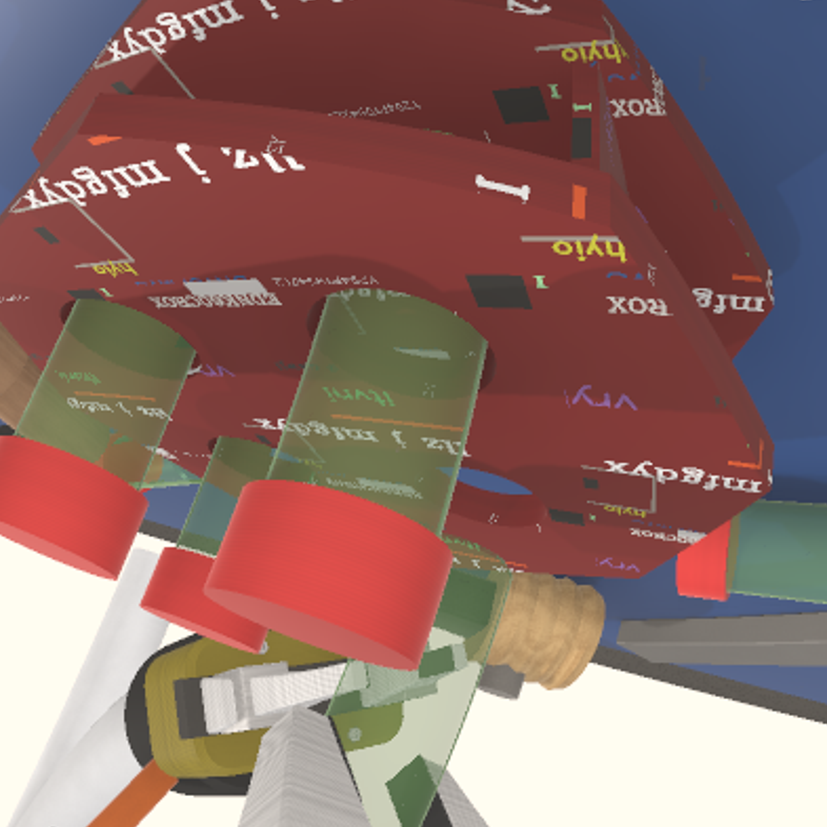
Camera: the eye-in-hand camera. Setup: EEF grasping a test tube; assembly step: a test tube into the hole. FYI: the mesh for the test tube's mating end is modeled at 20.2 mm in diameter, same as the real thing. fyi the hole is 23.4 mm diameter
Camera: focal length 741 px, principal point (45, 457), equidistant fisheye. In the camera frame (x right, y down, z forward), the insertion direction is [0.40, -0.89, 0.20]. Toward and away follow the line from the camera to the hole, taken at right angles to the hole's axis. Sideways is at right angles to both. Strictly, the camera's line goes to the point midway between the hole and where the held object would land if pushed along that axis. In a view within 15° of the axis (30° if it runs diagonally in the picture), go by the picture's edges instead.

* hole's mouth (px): (480, 498)
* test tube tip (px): (453, 554)
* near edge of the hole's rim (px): (487, 472)
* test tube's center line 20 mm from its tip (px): (410, 679)
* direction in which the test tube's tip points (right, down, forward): [0.43, -0.88, 0.21]
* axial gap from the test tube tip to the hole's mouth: 11.7 mm
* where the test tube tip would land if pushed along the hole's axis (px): (472, 485)
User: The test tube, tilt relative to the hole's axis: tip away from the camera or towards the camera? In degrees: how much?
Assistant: 1° away
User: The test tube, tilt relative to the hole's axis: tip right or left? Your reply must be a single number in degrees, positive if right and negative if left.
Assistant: 1
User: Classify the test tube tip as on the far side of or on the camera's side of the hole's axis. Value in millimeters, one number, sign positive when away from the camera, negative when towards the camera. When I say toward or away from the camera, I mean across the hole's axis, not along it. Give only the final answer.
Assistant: -5.1
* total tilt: 2°
